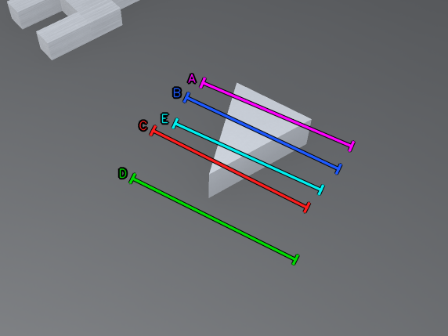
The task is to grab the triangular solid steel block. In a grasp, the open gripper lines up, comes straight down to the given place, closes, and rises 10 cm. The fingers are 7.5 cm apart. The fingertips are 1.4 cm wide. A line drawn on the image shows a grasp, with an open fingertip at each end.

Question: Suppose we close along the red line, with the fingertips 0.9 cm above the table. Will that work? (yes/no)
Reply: yes
